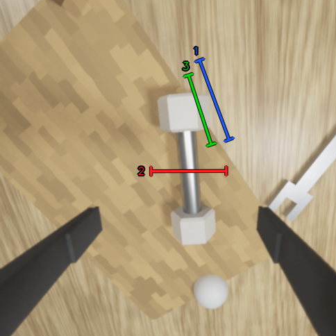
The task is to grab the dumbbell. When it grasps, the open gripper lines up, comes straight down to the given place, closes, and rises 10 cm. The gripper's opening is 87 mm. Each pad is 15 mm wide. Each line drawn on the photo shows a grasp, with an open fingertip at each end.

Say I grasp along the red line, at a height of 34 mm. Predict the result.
It slips out of the fingers as they lift.
